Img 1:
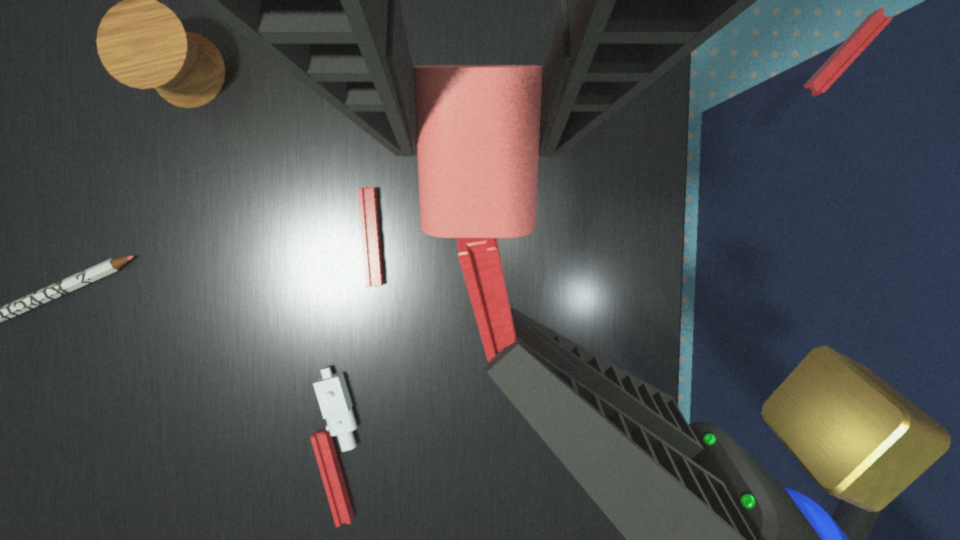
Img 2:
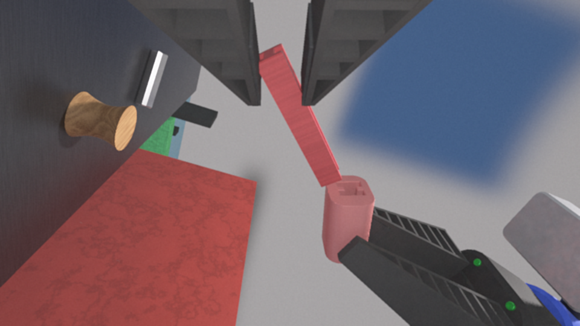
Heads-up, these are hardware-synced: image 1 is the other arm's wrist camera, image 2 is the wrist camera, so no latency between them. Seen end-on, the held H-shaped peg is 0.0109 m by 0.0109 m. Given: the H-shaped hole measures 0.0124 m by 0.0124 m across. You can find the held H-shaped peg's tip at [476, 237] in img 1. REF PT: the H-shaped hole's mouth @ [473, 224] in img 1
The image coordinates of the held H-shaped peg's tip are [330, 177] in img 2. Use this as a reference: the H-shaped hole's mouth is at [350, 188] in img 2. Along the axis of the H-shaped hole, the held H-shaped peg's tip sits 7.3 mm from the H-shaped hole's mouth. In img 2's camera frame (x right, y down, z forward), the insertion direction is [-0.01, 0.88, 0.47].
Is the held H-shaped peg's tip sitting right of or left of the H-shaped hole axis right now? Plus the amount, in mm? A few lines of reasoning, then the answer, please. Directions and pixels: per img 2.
Tip at [330, 177], H-shaped hole at [350, 188]
Gap along the axis ≈ 7.3 mm
Pushed straight in, it lands at [329, 189]
Its miss has a component of 21.0 px left
Scale that way ≈ 1.96 px/mm
Offset = 21.0 / 1.96 = 10.7 mm
Answer: Left, 10.7 mm
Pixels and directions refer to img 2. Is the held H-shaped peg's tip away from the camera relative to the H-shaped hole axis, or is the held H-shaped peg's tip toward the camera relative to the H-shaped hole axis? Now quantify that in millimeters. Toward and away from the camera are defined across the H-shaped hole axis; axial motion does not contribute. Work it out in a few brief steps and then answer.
Img 2: tip at [330, 177], H-shaped hole at [350, 188]
Img 1: tip at [476, 237], H-shaped hole at [473, 224]
Let g be the gap along the axis, d the offset away from img 2's camera, and s the offset to the right in img 2
s ≈ -10.7 mm
In img 2 it looks 4.1 mm out along the axis: 0.84 g + 0.54 d + 0.02 s = 4.1
In img 1 it looks 0.8 mm across the axis (right is positive): -0.97 d + 0.23 s = 0.8
Solving: g = 7.3 mm, d = -3.4 mm
Answer: Toward, 3.4 mm
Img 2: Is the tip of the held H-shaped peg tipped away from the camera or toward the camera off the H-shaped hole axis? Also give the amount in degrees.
Away, 16°
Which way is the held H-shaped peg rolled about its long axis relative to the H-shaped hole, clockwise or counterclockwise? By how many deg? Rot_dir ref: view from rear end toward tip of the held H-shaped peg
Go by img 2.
Clockwise, 1°
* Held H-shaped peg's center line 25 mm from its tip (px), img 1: [488, 292]
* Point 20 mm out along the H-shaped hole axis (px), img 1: [473, 295]
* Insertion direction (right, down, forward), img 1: [0.00, -0.92, -0.39]
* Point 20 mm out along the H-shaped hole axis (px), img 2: [354, 153]
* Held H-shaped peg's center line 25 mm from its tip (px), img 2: [312, 140]
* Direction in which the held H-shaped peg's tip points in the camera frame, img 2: [0.41, 0.70, 0.58]
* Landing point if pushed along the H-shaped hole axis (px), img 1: [476, 212]
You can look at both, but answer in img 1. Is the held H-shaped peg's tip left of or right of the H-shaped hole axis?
Right
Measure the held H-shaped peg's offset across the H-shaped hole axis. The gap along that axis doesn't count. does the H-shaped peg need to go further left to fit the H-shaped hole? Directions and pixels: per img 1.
yes
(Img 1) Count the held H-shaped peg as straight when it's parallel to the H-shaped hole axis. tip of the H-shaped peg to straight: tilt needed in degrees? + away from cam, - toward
+26°
